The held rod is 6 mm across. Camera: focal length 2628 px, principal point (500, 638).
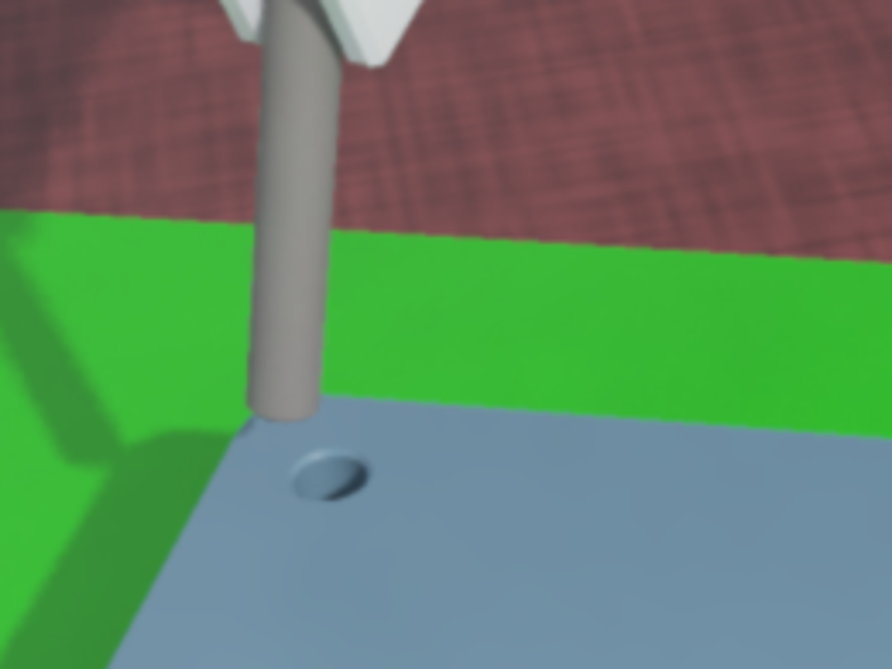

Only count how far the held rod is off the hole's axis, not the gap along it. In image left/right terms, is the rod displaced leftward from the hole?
Yes

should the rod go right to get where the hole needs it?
yes

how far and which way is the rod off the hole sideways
3 mm left

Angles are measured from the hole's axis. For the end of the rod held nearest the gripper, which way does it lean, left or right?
right

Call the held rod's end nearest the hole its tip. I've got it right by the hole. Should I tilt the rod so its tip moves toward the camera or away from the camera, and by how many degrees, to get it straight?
Tip away from the camera, 10°

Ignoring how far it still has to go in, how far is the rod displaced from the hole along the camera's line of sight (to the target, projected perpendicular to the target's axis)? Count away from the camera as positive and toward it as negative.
-3 mm

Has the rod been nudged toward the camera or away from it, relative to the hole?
Toward it

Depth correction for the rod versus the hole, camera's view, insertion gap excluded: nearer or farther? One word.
farther
